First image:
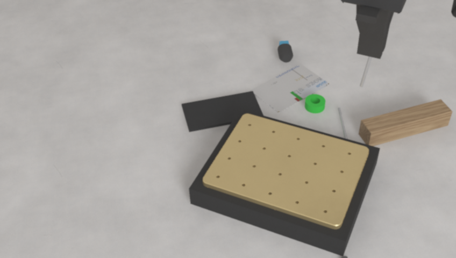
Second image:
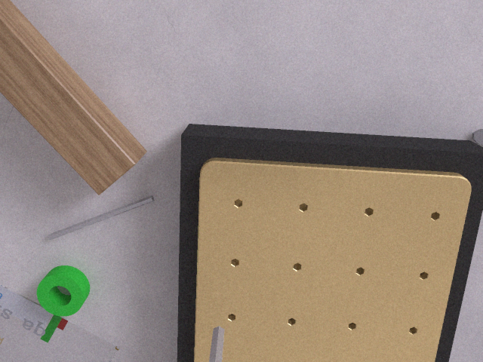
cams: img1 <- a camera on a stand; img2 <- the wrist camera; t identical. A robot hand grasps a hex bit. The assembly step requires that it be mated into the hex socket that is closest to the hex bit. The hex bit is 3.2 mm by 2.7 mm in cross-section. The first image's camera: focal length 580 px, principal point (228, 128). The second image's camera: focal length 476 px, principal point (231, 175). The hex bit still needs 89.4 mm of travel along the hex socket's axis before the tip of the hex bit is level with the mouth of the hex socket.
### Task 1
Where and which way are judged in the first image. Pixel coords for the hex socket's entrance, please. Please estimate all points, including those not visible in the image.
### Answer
(349, 153)
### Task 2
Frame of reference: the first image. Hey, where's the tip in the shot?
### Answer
(361, 86)
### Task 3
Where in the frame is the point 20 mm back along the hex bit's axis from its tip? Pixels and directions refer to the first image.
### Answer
(366, 70)
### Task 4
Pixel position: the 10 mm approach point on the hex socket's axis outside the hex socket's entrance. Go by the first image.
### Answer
(350, 146)
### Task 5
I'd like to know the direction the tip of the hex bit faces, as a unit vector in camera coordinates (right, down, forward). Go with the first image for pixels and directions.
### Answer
[-0.06, 0.68, 0.73]
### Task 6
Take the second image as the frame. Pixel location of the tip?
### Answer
(218, 331)
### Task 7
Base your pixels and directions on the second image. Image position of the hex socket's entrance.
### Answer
(238, 203)
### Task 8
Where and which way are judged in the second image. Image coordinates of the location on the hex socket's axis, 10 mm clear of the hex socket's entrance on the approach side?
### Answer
(237, 212)
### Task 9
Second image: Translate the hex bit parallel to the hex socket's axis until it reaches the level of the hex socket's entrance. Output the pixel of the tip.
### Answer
(235, 202)
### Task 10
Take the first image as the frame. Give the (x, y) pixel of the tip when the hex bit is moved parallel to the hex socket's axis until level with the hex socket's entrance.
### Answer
(349, 152)
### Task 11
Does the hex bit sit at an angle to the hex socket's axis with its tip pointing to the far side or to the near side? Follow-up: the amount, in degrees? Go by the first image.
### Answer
2 degrees to the far side
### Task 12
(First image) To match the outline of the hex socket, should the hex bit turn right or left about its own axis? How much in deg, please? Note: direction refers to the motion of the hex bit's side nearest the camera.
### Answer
Can't tell exactly from this view: somewhere between 15 degrees left and 19 degrees right. I'd look again from closer, or from another side.
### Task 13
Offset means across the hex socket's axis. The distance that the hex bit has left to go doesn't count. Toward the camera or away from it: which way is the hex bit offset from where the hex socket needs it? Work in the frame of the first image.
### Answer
Away
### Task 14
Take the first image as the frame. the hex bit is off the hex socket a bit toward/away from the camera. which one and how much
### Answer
away, 1.2 mm
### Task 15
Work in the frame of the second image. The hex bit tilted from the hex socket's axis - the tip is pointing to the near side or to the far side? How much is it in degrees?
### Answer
6 degrees to the far side
